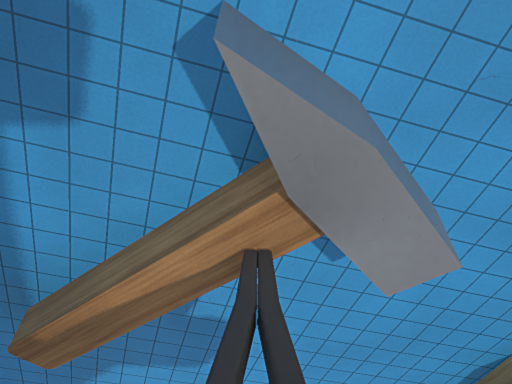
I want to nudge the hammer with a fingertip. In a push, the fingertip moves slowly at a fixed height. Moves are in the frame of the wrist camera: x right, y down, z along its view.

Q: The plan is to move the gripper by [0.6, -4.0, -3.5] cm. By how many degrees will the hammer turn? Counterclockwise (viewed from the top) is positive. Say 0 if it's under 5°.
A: -11

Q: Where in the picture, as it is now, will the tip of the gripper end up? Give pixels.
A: [280, 129]

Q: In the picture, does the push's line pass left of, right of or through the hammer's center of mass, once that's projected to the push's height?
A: Left of it

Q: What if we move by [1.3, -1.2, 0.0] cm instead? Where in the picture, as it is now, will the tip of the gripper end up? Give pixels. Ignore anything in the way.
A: [295, 227]
